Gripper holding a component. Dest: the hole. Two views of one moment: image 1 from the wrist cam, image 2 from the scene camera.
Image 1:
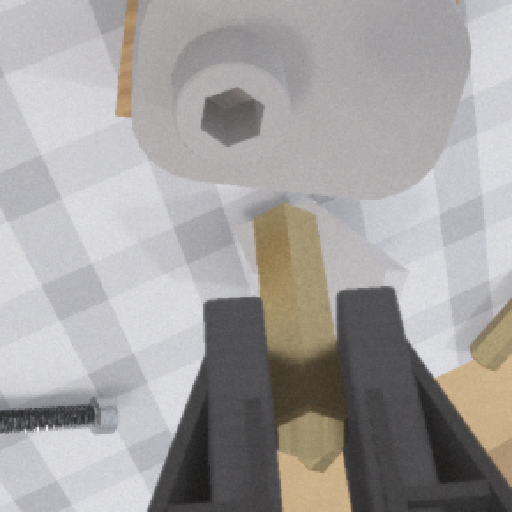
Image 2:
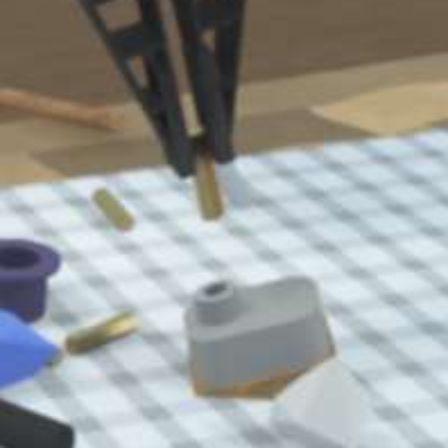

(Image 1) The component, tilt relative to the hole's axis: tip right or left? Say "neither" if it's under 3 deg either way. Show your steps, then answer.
Tip at (284, 227)
30 mm back along its center line: (308, 413)
If it were straight, that would be at (309, 402)
The difference has a component of 2.0 px left
At about 9.84 px/mm, that's 2.0 / 9.84 = 0.2 mm
Its back end leans asin(0.2 / 30) = 0° that way
So: neither
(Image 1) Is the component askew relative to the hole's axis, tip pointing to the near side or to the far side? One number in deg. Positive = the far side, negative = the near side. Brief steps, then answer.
If it were straight, the component would be seen about 36° from end-on
It's seen about 39° from end-on
Its back end leans 39 - 36 = 3° to the far side, so its tip points to the near side
So: -3
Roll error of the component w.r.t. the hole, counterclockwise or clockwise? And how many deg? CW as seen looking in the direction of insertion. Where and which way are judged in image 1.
13 deg counterclockwise
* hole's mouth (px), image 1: (232, 117)
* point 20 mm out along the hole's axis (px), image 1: (240, 199)
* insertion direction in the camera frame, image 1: [-0.08, -0.66, 0.75]
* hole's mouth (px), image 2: (214, 289)
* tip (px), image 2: (212, 217)
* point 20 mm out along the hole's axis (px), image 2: (203, 240)
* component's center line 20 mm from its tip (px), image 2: (201, 166)
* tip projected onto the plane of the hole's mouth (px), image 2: (228, 284)
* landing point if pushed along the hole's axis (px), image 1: (268, 113)
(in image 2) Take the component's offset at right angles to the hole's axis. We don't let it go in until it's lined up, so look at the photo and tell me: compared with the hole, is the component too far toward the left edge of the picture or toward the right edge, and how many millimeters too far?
Toward the right edge, 4.9 mm
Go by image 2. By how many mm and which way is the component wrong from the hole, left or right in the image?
4.9 mm right
